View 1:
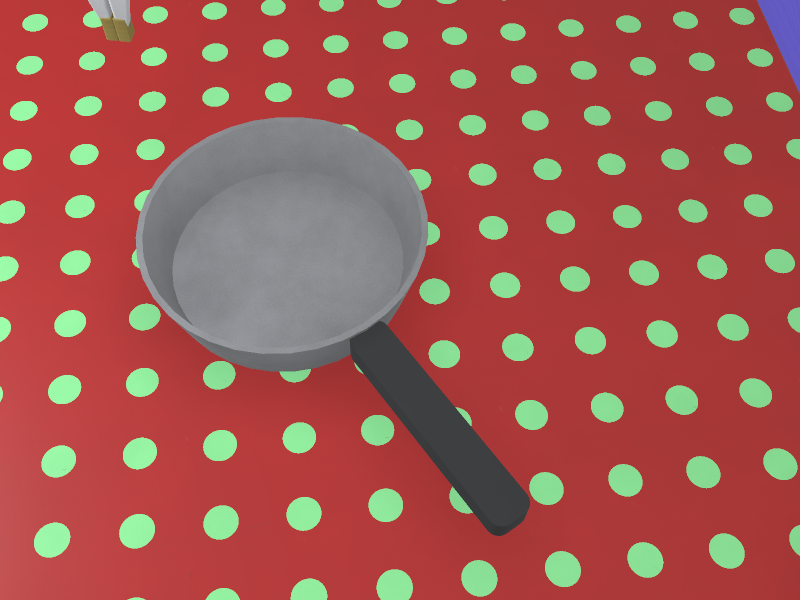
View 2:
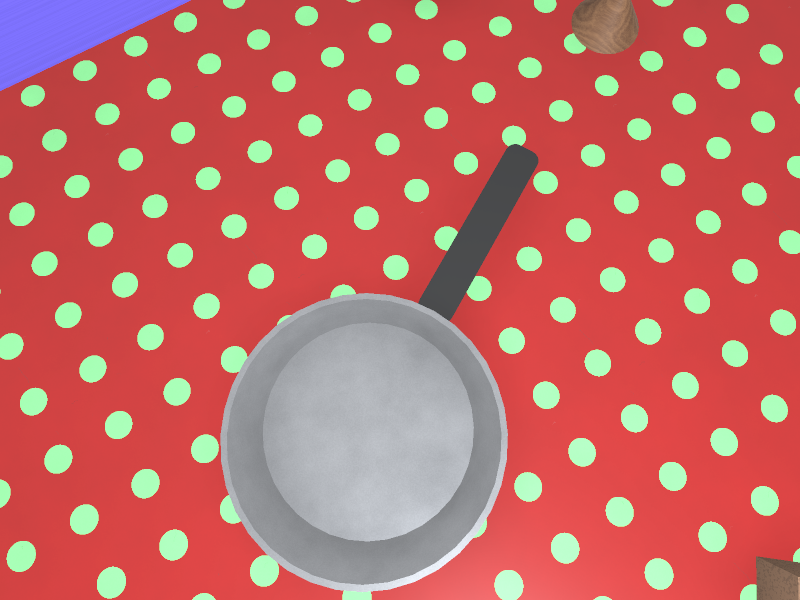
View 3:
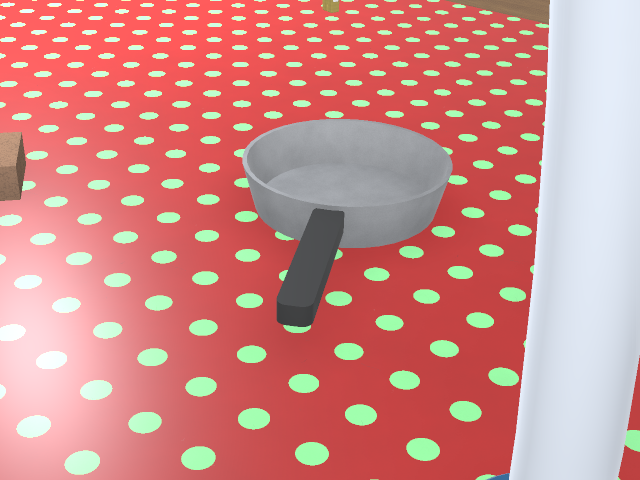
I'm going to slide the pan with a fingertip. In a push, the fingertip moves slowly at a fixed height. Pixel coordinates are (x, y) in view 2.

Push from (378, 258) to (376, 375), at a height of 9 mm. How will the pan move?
It slides along with almost no turn.
